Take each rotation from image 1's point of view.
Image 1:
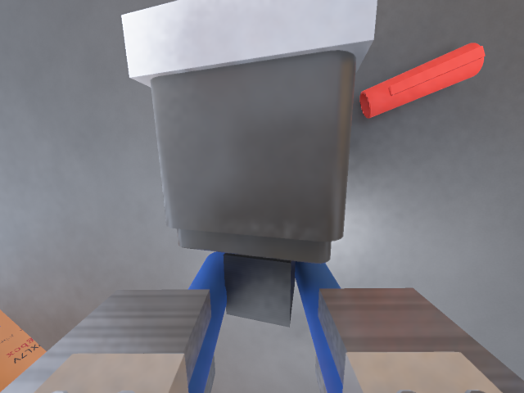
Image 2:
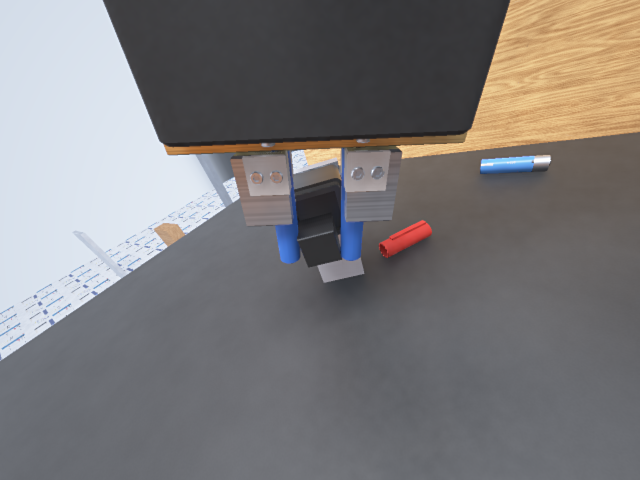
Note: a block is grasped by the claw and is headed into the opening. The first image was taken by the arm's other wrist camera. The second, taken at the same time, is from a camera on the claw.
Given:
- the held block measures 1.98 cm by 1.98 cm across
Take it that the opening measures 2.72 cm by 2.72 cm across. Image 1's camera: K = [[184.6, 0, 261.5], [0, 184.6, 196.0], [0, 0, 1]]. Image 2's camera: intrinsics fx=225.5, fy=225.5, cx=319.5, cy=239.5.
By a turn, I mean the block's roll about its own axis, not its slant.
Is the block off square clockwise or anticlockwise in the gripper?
Clockwise
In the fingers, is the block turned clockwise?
Yes
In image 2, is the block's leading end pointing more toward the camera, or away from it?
Away
